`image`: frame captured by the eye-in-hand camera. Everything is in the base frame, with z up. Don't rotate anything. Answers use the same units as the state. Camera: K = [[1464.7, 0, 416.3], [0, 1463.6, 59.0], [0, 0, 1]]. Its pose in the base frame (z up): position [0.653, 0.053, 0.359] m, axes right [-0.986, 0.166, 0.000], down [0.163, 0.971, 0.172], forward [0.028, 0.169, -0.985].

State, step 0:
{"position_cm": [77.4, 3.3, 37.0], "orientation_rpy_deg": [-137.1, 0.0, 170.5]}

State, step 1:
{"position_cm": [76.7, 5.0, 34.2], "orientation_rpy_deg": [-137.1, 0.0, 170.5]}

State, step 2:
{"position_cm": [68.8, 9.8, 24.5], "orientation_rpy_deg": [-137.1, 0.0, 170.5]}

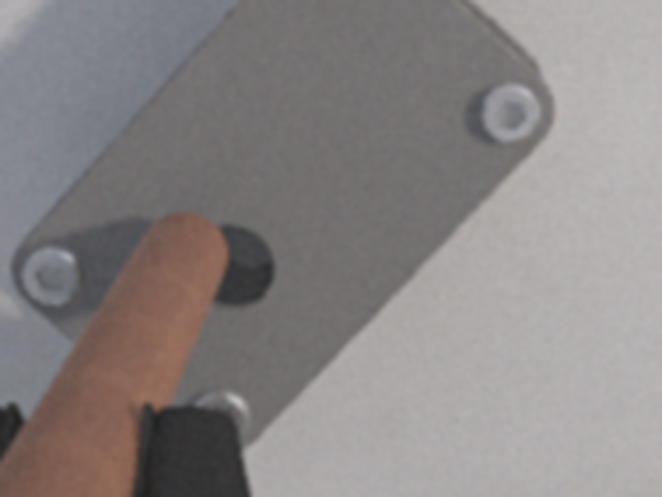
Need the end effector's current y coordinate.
9.8 cm
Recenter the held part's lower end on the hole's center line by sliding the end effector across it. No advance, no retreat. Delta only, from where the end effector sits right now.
[-0.4, 0.4, 0.0]
